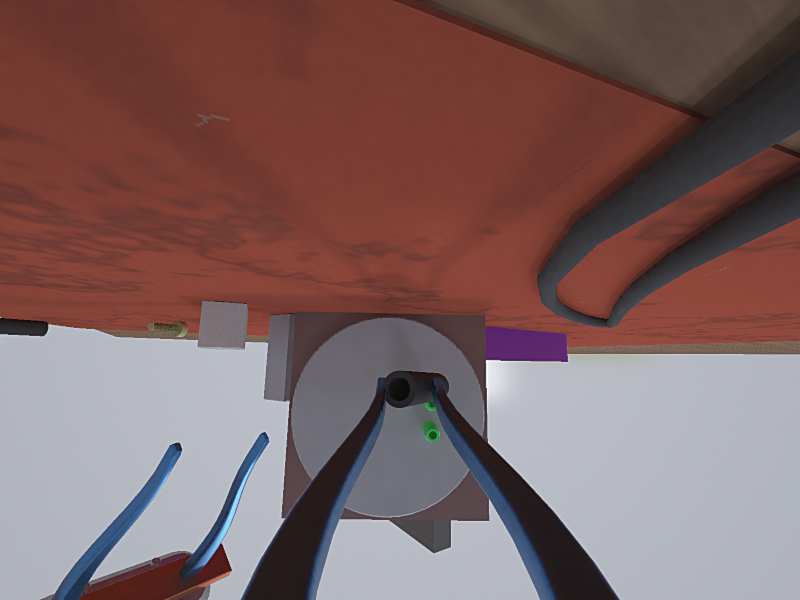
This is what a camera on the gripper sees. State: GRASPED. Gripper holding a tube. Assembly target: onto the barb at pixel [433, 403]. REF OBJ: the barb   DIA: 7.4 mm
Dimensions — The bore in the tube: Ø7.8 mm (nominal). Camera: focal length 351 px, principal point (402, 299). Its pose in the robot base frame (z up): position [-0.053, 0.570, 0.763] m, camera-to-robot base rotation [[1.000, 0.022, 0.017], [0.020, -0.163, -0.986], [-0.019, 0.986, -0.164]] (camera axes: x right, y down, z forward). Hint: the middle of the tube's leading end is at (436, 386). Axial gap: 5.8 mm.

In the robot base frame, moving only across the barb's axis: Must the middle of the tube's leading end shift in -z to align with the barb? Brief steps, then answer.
Move right ≈ -0.9 mm, along [1.00, 0.00, -0.02]
Move down in the image ≈ 8.2 mm, along [0.02, 0.00, 1.00]
z: -0.9 × -0.02 + 8.2 × 1.0 = 8.2 mm
Answer: No

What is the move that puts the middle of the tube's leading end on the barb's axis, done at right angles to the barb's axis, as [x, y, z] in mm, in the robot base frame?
[-0.8, 0.0, 8.3]

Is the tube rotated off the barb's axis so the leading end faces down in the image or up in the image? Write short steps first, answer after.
Leading end at (436, 386)
30 mm back along its center line: (415, 387)
If it were straight, that would be at (445, 393)
The difference has a component of 4.7 px up in the image
At about 2.74 px/mm, that's 4.7 / 2.74 = 1.7 mm
Its tail end leans asin(1.7 / 30) = 3° that way, so its leading end points down in the image
Answer: Down

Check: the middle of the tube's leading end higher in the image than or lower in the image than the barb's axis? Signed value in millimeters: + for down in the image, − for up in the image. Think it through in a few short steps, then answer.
Leading end at (436, 386), barb at (433, 403)
Gap along the axis ≈ 5.8 mm
Pushed straight on, it lands at (434, 385)
Its miss has a component of 18.0 px up in the image
Scale that way ≈ 2.19 px/mm
Offset = 18.0 / 2.19 = 8.2 mm
Answer: -8.2

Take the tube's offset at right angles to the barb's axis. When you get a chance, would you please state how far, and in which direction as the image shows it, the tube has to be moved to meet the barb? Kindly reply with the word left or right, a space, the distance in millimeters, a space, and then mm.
left 0.9 mm

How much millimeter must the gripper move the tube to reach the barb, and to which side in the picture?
0.9 mm to the left

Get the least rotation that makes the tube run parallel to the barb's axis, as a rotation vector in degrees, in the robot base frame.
[3, 0, -22]
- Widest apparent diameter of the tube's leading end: 28 px
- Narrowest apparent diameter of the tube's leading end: 26 px
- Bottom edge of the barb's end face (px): (433, 409)
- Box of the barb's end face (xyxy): [427, 397, 439, 409]
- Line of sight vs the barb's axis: 9 deg
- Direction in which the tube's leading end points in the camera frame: [0.35, 0.21, 0.91]
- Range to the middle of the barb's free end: 17.2 cm
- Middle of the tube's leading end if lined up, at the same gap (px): (434, 405)
